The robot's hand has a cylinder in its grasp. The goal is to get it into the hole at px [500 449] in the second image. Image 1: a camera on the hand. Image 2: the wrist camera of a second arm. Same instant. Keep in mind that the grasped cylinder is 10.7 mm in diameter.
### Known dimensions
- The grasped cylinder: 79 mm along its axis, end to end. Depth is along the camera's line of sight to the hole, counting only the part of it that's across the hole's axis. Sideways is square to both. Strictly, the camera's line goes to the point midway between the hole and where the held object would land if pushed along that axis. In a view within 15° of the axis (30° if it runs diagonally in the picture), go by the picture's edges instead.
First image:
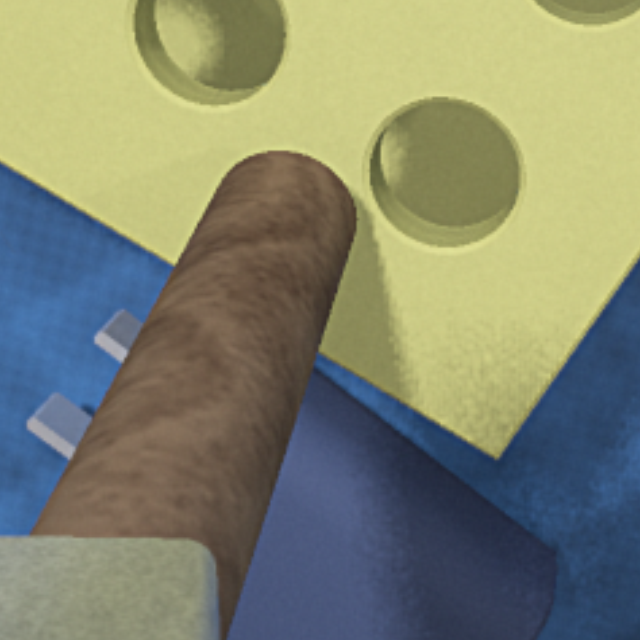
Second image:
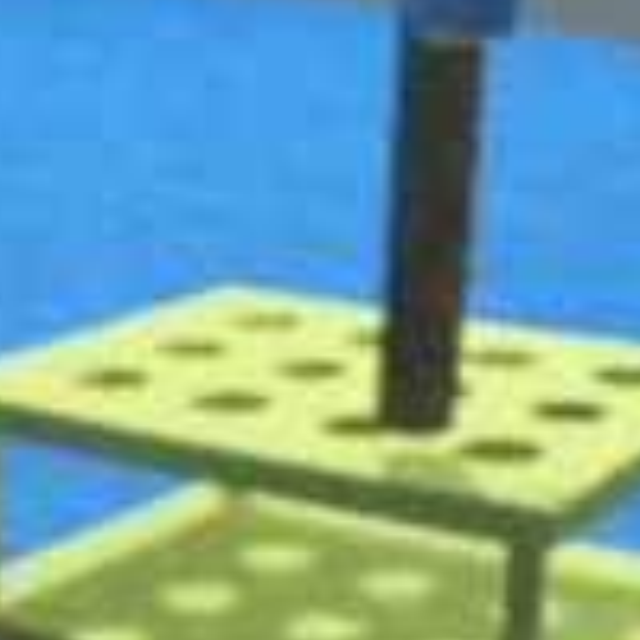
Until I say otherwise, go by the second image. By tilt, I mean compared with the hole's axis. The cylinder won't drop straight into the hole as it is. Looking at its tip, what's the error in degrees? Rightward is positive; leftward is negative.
-2.8°

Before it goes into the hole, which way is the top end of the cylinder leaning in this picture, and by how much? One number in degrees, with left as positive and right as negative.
-2.8°

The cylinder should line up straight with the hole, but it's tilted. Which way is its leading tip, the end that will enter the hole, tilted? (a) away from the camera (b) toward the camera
a

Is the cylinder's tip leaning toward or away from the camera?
It's leaning away from the camera.

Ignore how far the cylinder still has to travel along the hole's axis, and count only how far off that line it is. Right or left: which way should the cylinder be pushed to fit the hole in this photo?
It should be pushed to the right.

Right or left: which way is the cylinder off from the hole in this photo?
It's off to the left.

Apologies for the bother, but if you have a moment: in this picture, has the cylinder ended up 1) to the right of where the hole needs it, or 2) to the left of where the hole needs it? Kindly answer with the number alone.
2
